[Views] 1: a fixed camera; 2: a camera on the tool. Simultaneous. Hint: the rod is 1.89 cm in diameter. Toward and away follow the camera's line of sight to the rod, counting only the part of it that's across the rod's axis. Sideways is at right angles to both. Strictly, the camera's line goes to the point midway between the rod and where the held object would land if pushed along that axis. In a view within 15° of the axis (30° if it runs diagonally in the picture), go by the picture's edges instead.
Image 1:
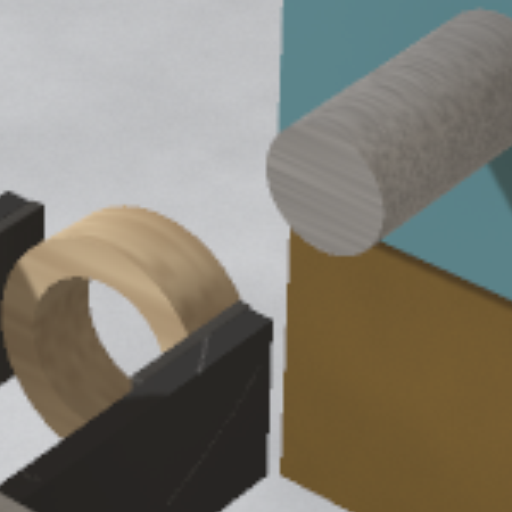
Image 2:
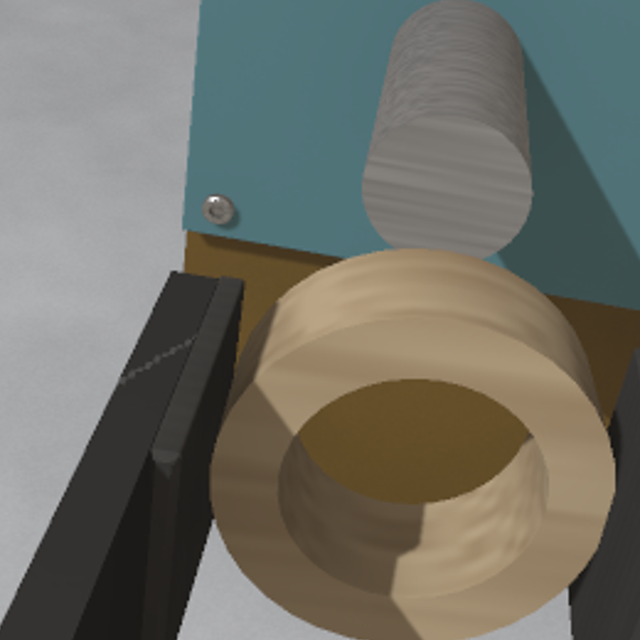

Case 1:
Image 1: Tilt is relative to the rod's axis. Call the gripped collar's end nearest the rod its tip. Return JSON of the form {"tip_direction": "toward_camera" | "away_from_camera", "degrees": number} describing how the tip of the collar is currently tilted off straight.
{"tip_direction": "away_from_camera", "degrees": 6}

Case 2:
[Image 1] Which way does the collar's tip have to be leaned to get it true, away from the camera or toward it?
Toward

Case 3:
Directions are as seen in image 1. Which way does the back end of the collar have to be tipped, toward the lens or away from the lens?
Away from the lens

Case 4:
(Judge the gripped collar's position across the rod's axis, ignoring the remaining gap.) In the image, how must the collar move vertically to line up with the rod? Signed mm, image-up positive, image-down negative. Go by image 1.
+1.2 mm

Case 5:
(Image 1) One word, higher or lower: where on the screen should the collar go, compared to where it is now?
higher

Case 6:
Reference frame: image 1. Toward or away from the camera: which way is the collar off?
Away from the camera
